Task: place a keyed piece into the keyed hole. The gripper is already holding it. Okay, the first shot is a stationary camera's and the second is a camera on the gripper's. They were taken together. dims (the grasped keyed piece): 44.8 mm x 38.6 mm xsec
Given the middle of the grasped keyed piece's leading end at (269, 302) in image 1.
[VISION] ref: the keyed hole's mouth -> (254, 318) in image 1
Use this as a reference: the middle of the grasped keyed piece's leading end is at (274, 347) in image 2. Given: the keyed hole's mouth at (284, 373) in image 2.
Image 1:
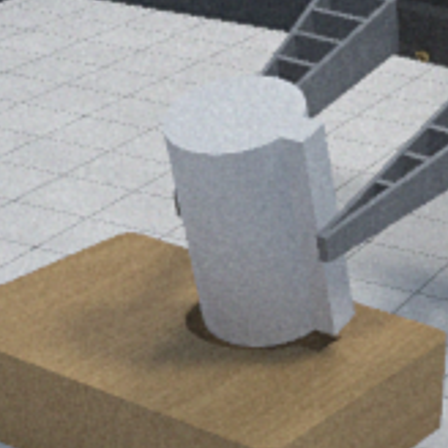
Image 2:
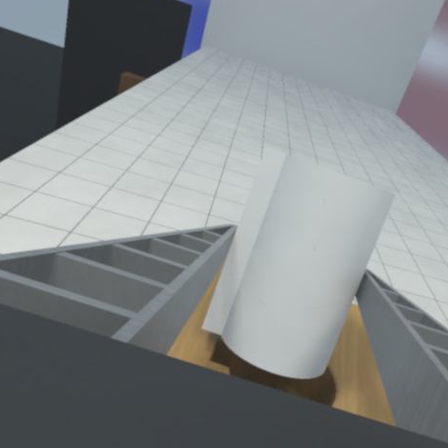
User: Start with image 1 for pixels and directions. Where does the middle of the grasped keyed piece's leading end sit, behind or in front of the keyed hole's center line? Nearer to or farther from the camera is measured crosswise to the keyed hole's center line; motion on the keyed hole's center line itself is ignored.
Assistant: in front
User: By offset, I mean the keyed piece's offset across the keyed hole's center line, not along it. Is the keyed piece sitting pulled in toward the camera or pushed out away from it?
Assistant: Pulled in toward the camera, 5.5 mm.
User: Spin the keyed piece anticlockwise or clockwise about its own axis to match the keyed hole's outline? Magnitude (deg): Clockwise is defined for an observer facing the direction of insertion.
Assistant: clockwise, 1°
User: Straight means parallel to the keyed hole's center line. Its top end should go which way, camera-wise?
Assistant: Away from the camera.
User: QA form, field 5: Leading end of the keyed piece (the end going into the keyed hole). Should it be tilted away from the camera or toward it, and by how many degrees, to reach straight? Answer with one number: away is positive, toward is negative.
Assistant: -14°
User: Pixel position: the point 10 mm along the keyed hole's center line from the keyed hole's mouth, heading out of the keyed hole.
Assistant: (255, 286)
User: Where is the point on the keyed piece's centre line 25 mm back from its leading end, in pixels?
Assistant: (256, 230)
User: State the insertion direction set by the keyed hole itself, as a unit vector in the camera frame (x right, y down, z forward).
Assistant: [-0.05, 0.96, 0.28]
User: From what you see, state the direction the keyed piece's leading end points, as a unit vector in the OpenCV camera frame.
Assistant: [0.12, 0.86, 0.50]
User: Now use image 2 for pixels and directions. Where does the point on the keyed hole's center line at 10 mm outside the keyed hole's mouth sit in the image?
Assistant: (293, 352)
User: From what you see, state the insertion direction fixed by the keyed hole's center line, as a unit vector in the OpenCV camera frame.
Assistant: [-0.32, 0.85, 0.42]
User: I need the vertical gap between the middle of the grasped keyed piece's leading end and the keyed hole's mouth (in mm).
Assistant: 7.8 mm
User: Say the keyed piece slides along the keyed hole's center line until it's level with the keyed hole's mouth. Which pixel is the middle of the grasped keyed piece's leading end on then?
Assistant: (267, 363)
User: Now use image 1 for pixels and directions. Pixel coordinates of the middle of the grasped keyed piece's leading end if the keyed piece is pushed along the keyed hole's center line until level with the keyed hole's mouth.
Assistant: (269, 327)
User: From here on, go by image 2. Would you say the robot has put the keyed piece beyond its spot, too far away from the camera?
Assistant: Yes
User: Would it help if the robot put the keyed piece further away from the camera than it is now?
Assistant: No
